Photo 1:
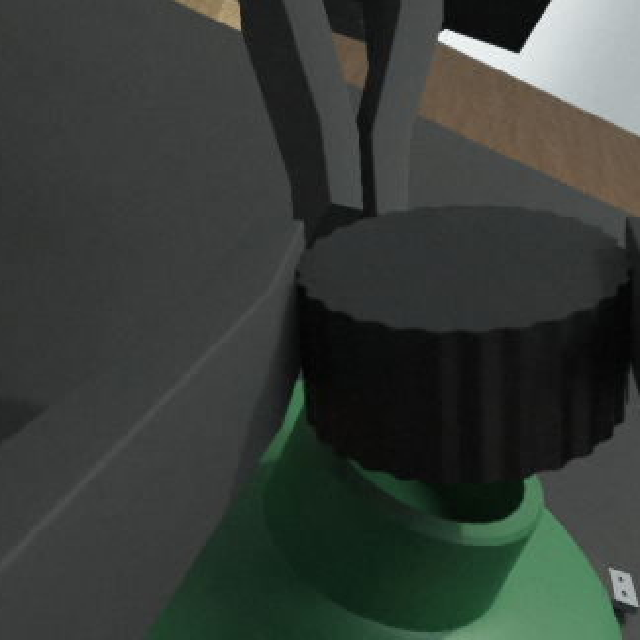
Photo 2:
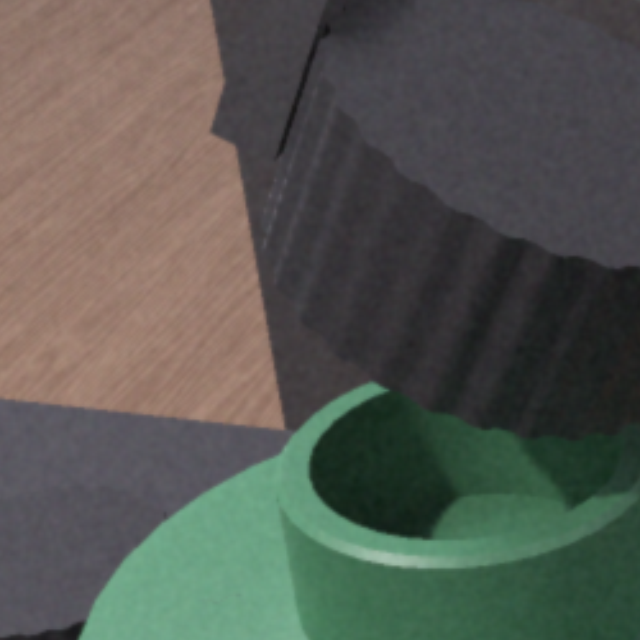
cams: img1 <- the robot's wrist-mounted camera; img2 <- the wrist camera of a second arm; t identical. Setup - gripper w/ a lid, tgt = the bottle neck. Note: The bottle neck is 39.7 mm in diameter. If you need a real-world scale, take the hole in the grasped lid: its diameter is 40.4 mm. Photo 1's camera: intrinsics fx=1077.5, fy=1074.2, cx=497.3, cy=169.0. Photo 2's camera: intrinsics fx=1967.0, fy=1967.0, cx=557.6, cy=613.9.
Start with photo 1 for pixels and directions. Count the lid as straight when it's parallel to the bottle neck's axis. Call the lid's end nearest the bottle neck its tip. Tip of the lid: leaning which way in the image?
Right
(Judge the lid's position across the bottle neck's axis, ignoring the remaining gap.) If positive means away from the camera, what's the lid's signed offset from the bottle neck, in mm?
-7.6 mm
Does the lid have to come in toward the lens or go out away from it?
out
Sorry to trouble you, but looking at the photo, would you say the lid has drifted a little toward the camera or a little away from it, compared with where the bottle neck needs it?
toward
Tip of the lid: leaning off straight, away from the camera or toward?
Away
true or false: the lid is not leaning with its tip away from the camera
false
